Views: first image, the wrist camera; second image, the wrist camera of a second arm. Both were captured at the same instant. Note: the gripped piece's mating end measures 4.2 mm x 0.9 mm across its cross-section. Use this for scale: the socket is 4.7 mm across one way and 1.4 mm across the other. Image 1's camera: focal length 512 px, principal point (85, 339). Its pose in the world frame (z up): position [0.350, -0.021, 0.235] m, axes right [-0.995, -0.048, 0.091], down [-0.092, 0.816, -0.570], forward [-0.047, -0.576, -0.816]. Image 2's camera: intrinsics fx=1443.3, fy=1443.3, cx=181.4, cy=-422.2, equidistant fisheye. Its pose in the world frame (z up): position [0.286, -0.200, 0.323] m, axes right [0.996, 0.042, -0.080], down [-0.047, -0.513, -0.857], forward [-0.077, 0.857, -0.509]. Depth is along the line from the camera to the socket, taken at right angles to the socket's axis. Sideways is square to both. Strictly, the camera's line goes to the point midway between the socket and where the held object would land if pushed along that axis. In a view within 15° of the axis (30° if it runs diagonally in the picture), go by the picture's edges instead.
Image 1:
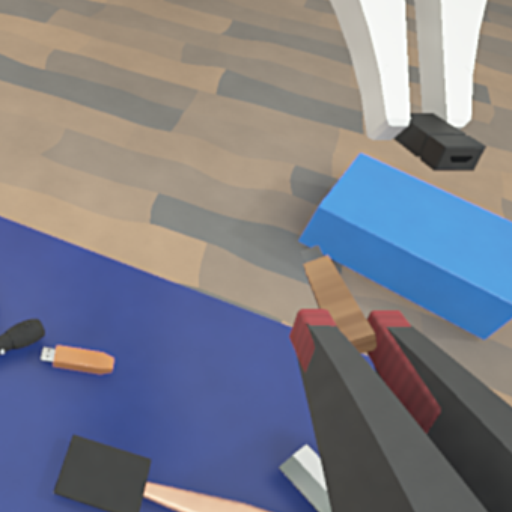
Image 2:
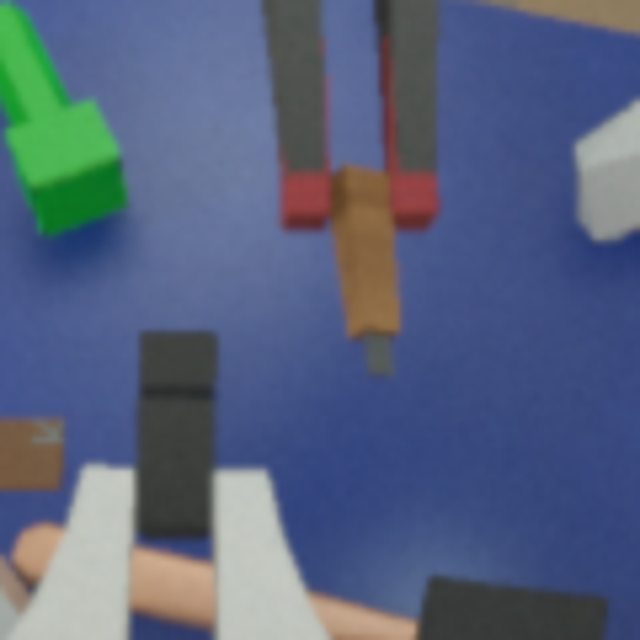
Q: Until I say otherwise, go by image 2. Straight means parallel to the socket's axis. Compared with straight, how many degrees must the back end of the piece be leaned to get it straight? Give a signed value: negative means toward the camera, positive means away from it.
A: -9°
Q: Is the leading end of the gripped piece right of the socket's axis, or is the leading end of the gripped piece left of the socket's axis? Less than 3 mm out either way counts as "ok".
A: right
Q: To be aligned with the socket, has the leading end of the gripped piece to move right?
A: no
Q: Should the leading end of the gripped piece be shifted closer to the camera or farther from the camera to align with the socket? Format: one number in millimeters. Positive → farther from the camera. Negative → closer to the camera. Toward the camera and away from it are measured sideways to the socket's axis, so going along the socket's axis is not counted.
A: -24
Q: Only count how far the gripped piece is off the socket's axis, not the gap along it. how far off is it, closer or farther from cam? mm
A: farther, 24 mm
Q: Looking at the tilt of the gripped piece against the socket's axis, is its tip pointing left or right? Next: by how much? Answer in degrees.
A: 3° right
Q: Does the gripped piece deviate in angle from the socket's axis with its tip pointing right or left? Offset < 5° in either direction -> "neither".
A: neither
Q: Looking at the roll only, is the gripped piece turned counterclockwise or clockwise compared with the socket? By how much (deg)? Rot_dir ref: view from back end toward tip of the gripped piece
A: 28° counterclockwise
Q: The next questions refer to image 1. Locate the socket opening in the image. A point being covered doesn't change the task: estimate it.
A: (460, 159)
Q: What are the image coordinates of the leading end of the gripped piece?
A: (309, 249)
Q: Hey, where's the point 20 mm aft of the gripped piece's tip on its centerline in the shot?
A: (338, 310)
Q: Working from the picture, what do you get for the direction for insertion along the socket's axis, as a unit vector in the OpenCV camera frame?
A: [0.02, -0.65, 0.76]
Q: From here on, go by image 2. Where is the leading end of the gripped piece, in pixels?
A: (379, 375)
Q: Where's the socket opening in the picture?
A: (178, 336)
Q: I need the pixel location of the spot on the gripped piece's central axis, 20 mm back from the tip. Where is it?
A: (363, 241)
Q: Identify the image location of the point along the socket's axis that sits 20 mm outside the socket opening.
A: (182, 176)
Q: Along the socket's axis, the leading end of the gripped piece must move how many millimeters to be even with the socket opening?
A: 0 mm
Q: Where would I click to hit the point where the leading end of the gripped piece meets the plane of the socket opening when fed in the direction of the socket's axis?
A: (379, 377)
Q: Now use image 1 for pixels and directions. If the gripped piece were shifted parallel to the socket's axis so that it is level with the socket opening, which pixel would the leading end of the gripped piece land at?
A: (308, 248)
